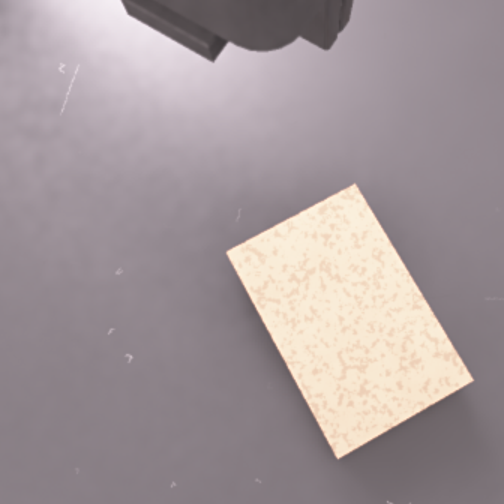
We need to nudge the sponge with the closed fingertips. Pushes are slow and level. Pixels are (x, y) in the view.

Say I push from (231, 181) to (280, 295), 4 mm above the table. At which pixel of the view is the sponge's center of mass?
(346, 320)

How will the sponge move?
It slides, and turns counterclockwise by about 15° (seen from above).
